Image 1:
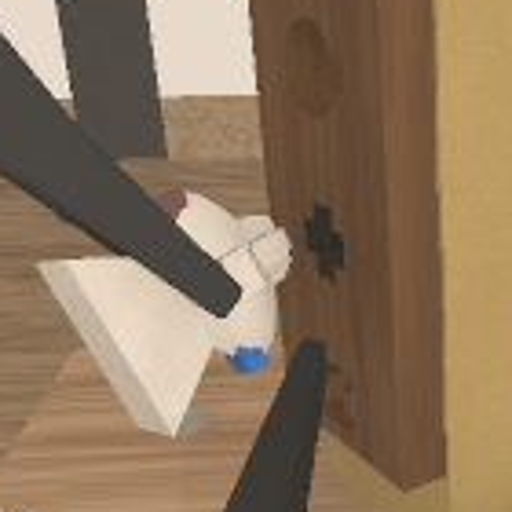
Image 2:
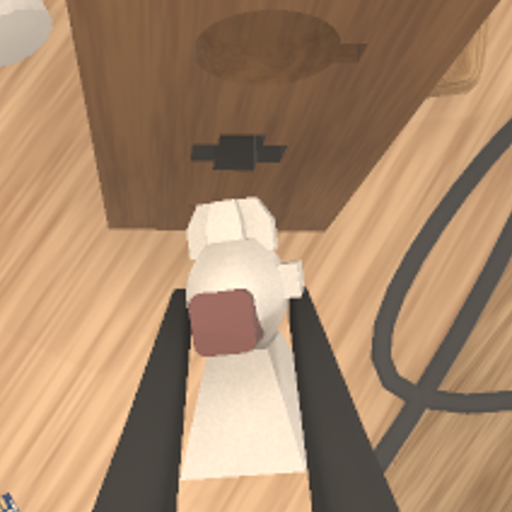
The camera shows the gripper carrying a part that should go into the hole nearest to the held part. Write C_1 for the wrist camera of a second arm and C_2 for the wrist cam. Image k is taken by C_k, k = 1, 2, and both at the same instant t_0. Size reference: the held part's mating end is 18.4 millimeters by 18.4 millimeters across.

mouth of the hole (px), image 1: [323, 242]
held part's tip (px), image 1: [275, 238]
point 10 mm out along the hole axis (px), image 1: [290, 251]
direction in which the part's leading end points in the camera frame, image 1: [0.71, -0.53, 0.46]
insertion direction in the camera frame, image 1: [0.84, -0.26, 0.48]
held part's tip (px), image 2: [228, 201]
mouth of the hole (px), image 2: [238, 153]
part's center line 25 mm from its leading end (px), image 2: [242, 315]
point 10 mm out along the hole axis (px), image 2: [238, 195]
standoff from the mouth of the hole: 12.5 mm
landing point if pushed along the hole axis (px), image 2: [227, 147]
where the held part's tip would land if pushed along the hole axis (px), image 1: [317, 227]
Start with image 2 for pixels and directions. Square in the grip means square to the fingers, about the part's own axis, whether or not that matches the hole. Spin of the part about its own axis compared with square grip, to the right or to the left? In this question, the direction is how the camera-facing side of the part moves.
left
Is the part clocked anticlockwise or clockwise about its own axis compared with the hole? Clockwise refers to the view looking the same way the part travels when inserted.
anticlockwise
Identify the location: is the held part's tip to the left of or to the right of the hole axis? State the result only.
left
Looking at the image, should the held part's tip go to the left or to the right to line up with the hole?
right
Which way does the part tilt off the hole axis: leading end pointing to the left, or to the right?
left
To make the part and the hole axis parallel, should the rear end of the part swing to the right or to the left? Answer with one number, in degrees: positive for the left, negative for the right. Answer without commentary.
6
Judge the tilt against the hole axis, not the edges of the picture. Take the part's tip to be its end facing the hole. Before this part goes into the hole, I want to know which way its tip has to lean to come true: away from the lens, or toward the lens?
Away from the lens
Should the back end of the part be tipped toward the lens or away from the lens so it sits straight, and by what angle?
Toward the lens, 16°
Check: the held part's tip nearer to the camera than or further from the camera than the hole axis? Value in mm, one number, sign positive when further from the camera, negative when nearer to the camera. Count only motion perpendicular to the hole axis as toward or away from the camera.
-3.7
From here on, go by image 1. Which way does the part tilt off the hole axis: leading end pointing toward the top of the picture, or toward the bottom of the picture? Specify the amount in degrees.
17° up
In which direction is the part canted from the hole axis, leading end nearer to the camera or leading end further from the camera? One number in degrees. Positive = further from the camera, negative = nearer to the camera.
2
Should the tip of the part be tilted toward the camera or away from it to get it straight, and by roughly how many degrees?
Toward the camera, 2°
